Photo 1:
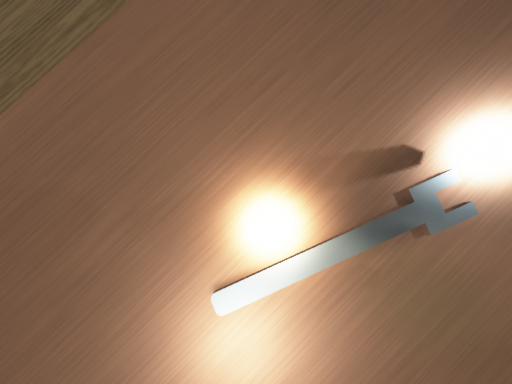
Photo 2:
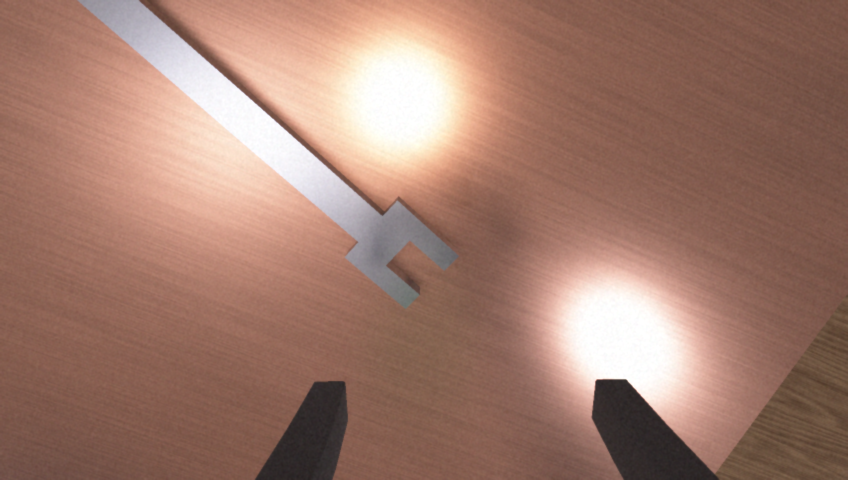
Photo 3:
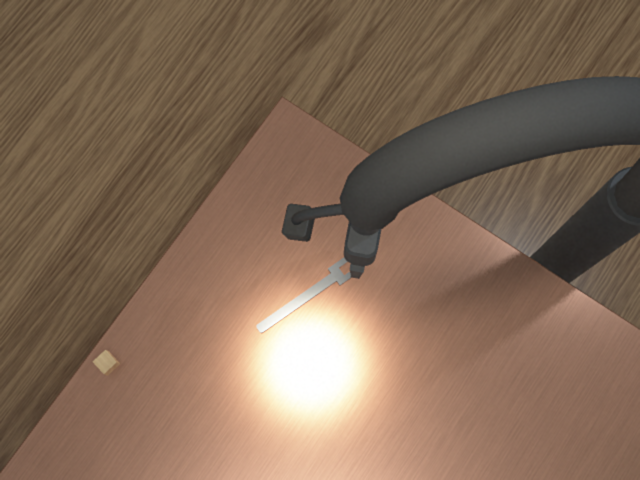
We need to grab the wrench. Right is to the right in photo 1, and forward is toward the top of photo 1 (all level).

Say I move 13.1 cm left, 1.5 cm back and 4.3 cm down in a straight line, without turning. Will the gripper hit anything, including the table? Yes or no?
No
